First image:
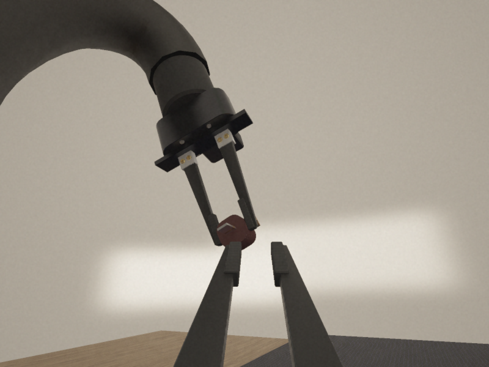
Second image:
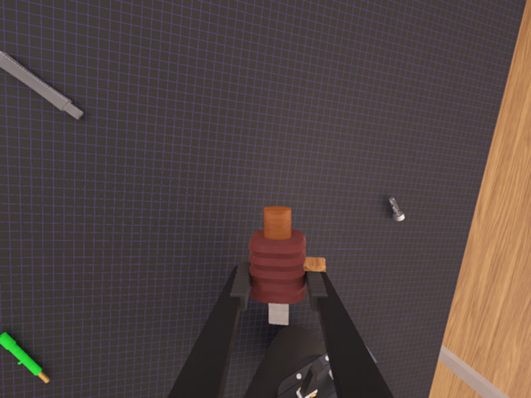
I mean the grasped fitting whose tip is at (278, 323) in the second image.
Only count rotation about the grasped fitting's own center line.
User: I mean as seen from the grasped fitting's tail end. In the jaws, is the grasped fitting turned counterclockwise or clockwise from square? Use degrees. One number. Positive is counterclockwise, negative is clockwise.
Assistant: -6

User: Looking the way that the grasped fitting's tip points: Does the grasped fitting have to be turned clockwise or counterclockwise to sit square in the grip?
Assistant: Counterclockwise

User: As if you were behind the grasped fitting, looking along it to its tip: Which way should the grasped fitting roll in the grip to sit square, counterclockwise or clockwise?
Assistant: Counterclockwise
